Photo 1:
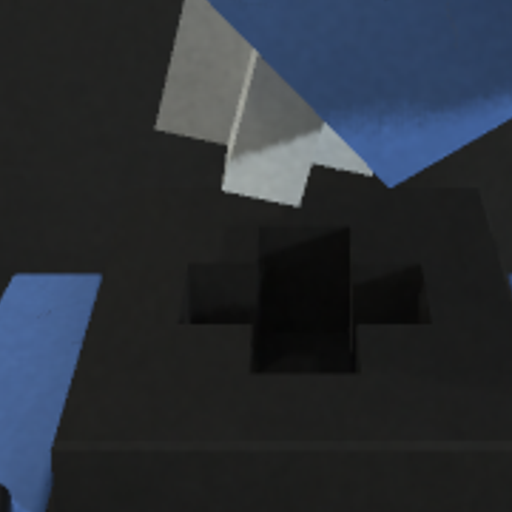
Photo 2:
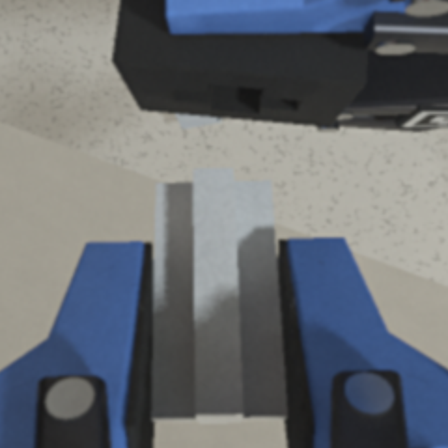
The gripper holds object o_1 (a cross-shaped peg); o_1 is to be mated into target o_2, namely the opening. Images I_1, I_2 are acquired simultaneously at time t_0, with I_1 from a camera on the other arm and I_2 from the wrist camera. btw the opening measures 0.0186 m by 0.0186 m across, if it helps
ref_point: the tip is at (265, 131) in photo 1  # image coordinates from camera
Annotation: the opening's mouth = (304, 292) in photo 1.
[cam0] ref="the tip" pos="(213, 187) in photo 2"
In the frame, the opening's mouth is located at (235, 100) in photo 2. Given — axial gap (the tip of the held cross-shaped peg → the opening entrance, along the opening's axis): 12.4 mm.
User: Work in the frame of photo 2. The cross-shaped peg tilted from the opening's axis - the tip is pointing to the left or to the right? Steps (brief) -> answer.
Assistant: Tip at (213, 187)
20 mm back along its center line: (217, 338)
If it were straight, that would be at (200, 338)
The difference has a component of 16.9 px to the right
At about 7.55 px/mm, that's 16.9 / 7.55 = 2.2 mm
Its tail end leans asin(2.2 / 20) = 6° that way, so its tip points to the left
Answer: Left

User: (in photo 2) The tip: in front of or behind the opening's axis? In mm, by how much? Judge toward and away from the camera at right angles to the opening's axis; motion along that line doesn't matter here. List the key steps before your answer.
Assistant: Photo 2: tip at (213, 187), opening at (235, 100)
Photo 1: tip at (265, 131), opening at (304, 292)
Let g be the gap along the axis, d the offset away from photo 2's camera, and s the offset to the right in photo 2
s ≈ -2.1 mm
In photo 2 it looks 12.8 mm out along the axis: 0.98 g + 0.2 d = 12.8
In photo 1 it looks -2.9 mm across the axis (right is positive): -1.0 d - 0.01 s = -2.9
Solving: g = 12.5 mm, d = 2.9 mm
Answer: 2.9 mm behind

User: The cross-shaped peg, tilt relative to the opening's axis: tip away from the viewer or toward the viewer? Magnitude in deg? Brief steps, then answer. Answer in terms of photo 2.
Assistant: If it were straight, the cross-shaped peg would be seen about 85° from end-on
It's seen about 71° from end-on
Its tail end leans 85 - 71 = 14° toward the viewer, so its tip points away from the viewer
Answer: 14° away
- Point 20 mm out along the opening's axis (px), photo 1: (304, 49)
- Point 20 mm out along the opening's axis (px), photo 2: (224, 244)
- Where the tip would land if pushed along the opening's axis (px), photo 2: (221, 103)
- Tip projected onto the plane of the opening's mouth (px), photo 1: (267, 276)

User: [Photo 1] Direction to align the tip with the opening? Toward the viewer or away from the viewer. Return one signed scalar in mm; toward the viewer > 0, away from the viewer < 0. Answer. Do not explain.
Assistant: +2.2

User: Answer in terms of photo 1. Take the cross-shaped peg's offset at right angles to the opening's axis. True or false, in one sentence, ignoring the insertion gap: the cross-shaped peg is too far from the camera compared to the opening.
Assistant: True, it is too far from the camera.
